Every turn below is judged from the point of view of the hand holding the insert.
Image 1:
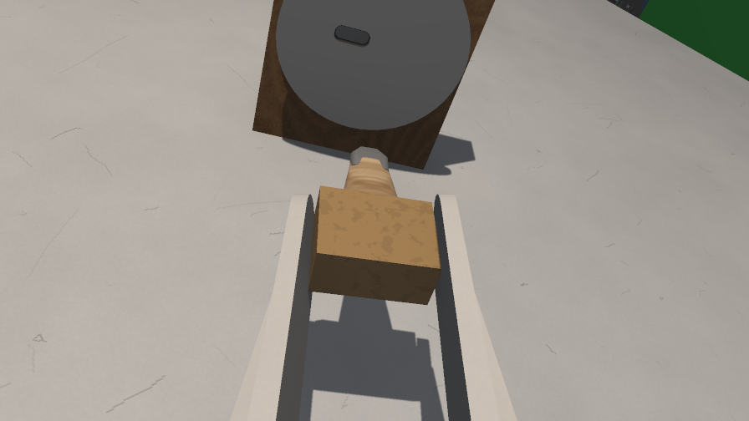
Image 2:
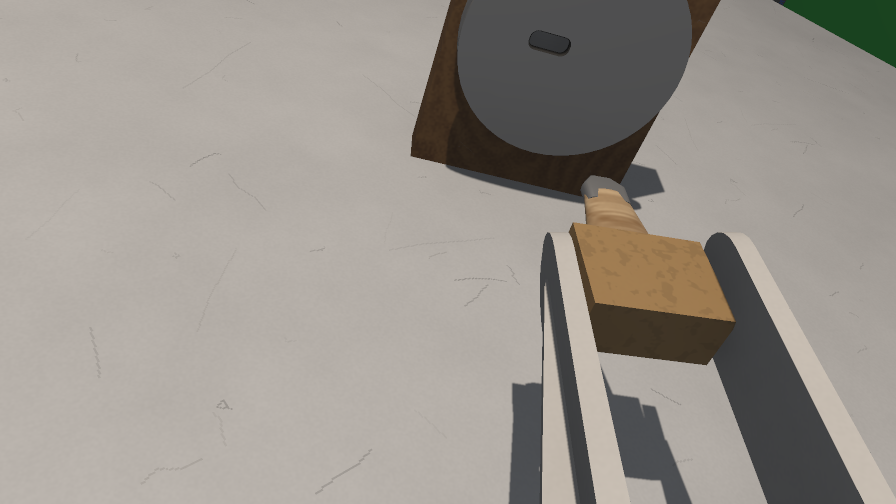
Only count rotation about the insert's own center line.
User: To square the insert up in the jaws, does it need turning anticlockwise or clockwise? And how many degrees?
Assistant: Anticlockwise, 12.7 deg
